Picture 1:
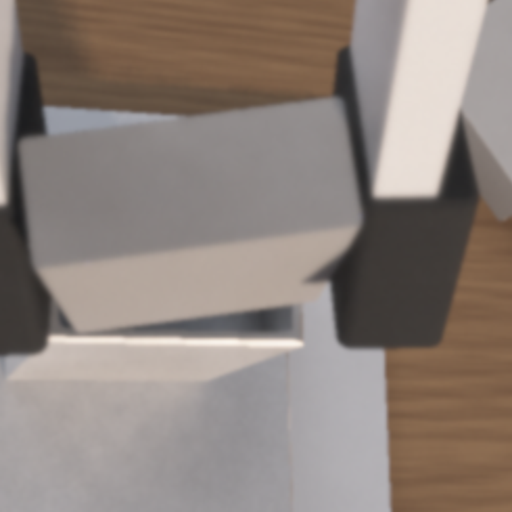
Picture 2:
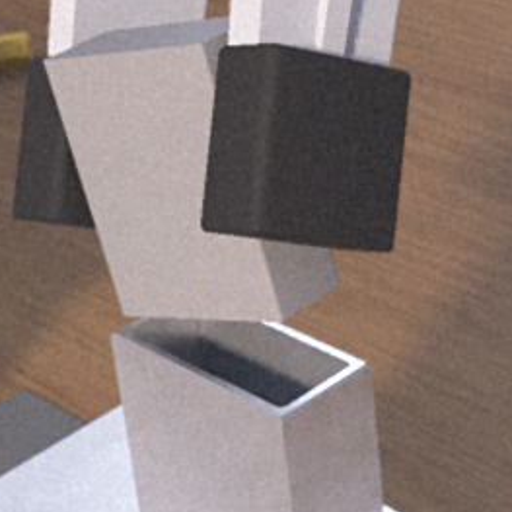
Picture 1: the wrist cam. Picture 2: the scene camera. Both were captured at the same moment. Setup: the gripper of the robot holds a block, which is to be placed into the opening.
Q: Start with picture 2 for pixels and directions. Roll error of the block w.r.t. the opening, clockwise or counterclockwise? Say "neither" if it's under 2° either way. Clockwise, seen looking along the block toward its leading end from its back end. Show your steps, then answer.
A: Across its leading end, its midline runs from (198, 319) to (259, 281)
Matched to the opening, that would run from (195, 319) to (262, 281)
So it's rolled about 6° counterclockwise
=> Counterclockwise
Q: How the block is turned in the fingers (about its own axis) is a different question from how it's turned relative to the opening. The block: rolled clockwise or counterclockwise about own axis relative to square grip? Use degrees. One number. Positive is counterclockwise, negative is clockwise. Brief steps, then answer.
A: Across its leading end, its midline runs from (198, 319) to (259, 281)
Square in the fingers, that would run from (194, 318) to (262, 281)
So it's rolled about 7° counterclockwise
=> 7
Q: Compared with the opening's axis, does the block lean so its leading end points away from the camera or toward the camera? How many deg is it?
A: Toward, 13°
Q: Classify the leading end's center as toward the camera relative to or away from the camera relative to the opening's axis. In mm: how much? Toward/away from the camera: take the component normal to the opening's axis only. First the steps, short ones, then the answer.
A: Picture 2: leading end at (229, 300), opening at (236, 347)
Picture 1: leading end at (190, 267), opening at (178, 279)
Let g be the gap along the axis, d the offset away from picture 2's camera, and s the offset to the right in picture 2
s ≈ -0.1 mm
In picture 2 it looks 5.5 mm out along the axis: 0.85 g + 0.53 d = 5.5
In picture 1 it looks -0.2 mm across the axis (down is positive): -0.97 d - 0.24 s = -0.2
Solving: g = 6.3 mm, d = 0.2 mm
=> Away, 0.2 mm
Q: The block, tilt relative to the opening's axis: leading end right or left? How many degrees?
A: Right, 9°
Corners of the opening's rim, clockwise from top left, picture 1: (58, 223), (290, 234), (293, 333), (59, 328)
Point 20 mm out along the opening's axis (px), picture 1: (231, 240)
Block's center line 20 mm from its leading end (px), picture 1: (189, 220)
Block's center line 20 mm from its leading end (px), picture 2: (180, 137)
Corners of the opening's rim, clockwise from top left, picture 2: (125, 331), (195, 291), (353, 363), (281, 409)
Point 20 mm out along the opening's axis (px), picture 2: (216, 195)
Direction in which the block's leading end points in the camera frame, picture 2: [0.28, 0.92, 0.26]
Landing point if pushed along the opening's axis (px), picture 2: (235, 346)
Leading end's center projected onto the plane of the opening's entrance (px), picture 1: (176, 278)
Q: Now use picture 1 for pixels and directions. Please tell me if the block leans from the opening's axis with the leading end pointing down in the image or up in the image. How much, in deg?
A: Down, 1°
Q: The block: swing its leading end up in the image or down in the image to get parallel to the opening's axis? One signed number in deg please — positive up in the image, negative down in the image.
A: 1
